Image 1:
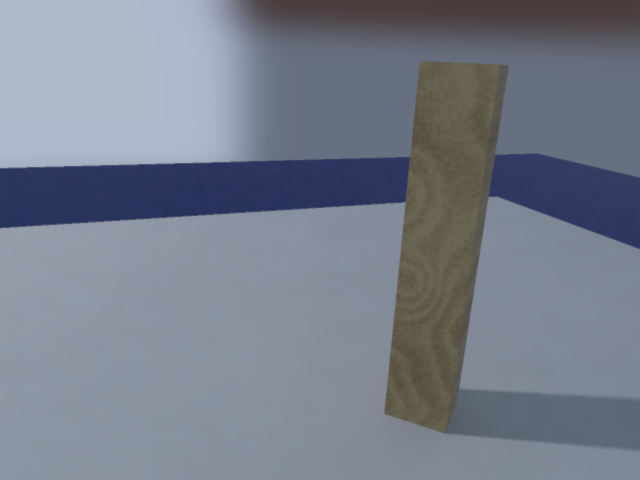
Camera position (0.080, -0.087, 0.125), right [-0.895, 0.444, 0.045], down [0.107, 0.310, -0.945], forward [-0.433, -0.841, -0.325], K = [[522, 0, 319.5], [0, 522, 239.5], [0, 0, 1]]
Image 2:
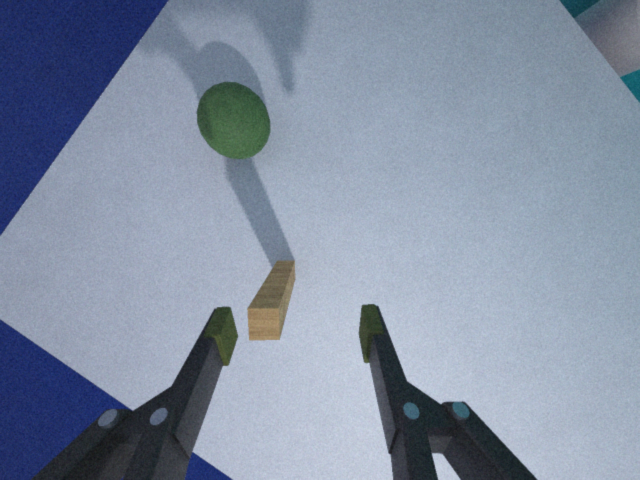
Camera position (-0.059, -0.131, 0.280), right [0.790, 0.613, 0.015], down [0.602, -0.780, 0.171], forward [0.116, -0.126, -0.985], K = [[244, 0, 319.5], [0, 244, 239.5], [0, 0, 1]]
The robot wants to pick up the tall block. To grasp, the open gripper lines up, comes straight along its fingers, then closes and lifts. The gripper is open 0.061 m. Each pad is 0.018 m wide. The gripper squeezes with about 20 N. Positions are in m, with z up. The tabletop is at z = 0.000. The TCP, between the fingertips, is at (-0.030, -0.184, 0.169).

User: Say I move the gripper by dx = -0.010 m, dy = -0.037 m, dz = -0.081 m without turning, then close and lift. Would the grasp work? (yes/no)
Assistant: yes

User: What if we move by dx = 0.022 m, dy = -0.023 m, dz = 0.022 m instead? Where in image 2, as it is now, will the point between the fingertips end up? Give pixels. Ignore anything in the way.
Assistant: (302, 415)

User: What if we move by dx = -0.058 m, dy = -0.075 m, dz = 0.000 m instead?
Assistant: (115, 366)

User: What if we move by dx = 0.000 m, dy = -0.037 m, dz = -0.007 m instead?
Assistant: (257, 365)
